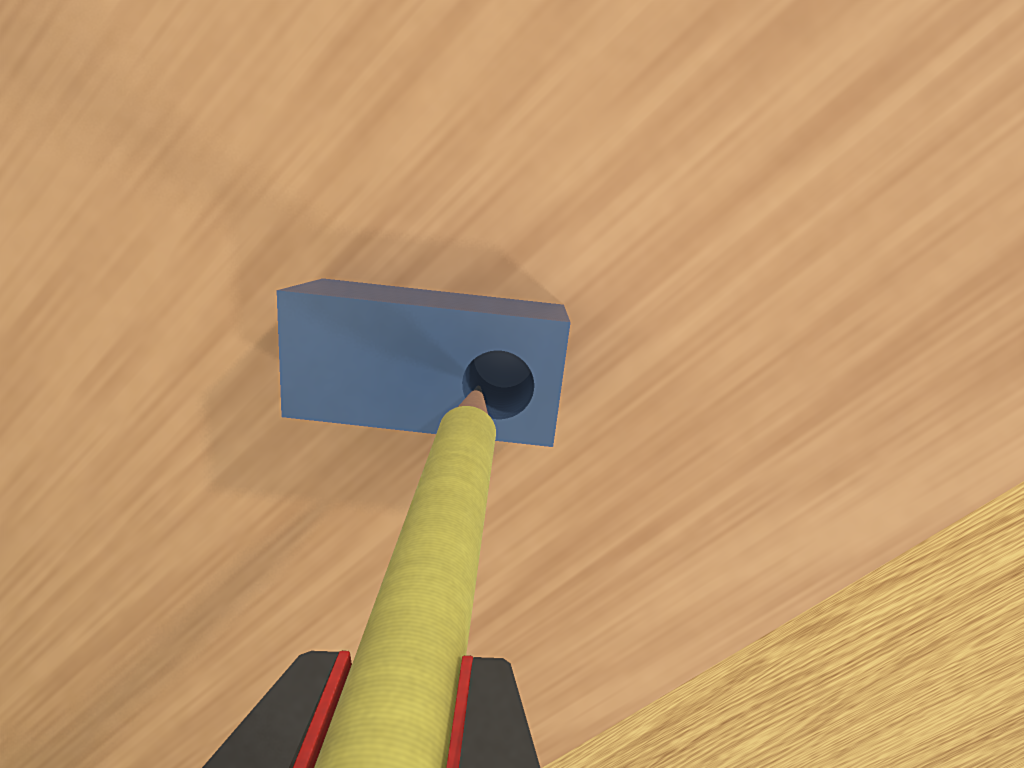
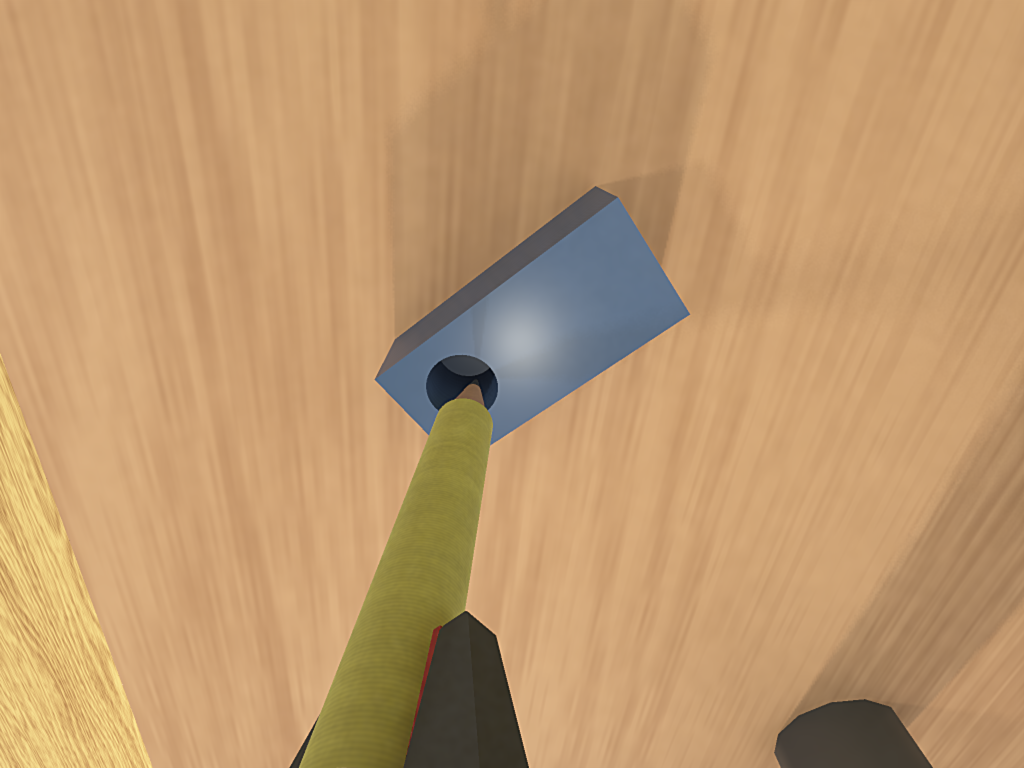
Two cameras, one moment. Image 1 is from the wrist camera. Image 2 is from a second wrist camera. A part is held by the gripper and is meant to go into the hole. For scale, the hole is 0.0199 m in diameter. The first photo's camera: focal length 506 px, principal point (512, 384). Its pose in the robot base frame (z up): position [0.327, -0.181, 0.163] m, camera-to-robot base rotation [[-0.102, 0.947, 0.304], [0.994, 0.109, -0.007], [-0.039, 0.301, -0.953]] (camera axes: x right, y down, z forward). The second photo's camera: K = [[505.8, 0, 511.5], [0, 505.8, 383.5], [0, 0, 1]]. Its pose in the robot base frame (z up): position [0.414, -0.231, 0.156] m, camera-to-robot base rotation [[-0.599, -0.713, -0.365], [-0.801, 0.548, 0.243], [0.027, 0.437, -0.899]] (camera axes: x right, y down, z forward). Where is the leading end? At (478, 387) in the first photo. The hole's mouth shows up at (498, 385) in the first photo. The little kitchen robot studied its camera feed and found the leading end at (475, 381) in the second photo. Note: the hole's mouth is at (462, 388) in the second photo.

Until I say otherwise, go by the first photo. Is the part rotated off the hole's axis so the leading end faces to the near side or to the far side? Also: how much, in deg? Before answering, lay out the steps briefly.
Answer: If it were straight, the part would be seen about 19° from end-on
It's seen about 24° from end-on
Its back end leans 24 - 19 = 5° to the far side, so its leading end points to the near side
Final answer: near side, 5°
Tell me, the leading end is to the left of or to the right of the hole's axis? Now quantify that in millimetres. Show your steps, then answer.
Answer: Leading end at (478, 387), hole at (498, 385)
Gap along the axis ≈ 2.9 mm
Pushed straight in, it lands at (479, 384)
Its miss has a component of 18.3 px left
Scale that way ≈ 3.64 px/mm
Offset = 18.3 / 3.64 = 5.0 mm
Final answer: left, 5.0 mm
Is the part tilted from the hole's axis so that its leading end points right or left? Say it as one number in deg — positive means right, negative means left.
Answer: -2
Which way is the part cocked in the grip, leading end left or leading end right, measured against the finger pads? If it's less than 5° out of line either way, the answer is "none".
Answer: none
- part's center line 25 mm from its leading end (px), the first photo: (467, 431)
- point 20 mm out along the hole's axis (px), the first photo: (492, 411)
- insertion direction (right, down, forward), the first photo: [0.04, -0.30, 0.95]
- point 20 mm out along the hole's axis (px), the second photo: (457, 425)
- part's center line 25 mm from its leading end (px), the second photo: (464, 424)
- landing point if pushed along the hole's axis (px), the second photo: (476, 377)
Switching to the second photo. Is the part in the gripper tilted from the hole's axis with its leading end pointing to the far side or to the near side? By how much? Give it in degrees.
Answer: far side, 3°
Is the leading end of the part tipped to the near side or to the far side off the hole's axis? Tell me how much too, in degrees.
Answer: far side, 3°
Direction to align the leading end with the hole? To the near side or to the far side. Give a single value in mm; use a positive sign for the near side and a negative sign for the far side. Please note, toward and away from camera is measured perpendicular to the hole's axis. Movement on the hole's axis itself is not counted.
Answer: -3.8
